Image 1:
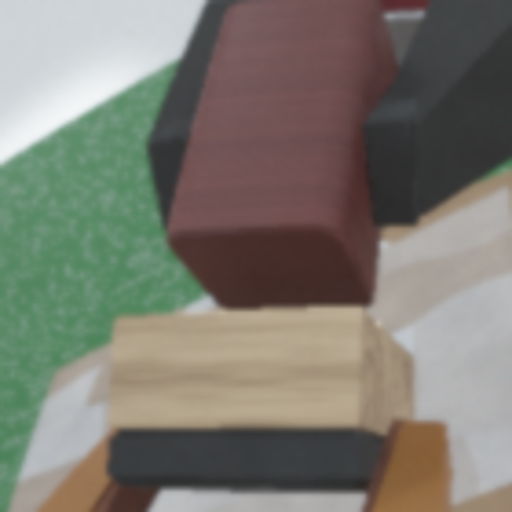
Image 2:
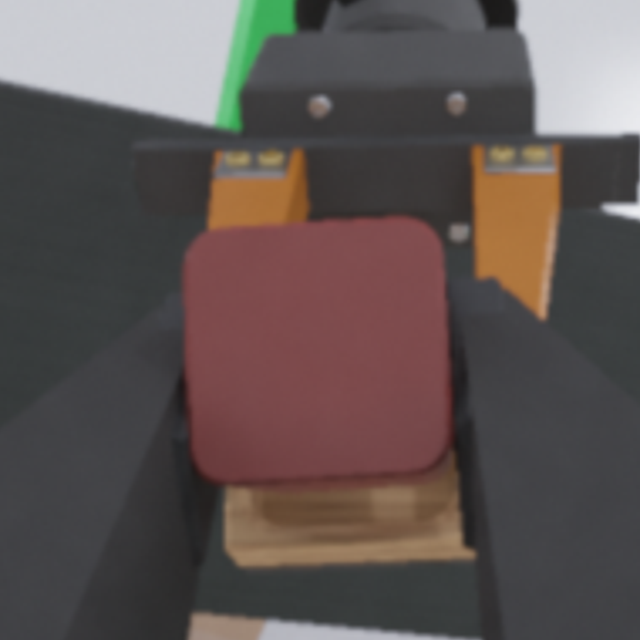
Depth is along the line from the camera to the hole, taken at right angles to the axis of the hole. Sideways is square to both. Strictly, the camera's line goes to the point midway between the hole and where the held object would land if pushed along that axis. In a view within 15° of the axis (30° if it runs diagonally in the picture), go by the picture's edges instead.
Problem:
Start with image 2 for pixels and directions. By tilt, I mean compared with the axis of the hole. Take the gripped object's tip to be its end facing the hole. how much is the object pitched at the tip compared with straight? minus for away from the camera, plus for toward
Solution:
-11°

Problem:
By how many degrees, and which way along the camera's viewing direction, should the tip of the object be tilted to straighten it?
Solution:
11° toward the camera

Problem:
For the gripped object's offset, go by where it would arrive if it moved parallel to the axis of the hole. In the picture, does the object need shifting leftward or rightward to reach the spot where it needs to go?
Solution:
It needs shifting leftward.

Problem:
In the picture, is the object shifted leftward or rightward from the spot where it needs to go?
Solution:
It's shifted rightward.

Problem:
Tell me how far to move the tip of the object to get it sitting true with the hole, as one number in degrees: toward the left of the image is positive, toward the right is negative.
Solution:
3°

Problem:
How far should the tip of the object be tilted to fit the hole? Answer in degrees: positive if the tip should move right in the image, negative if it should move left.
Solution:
-3°

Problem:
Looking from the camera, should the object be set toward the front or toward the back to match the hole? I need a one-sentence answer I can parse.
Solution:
It should be set toward the front.

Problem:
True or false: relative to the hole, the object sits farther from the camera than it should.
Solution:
True

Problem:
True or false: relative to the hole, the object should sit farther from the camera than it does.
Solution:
False
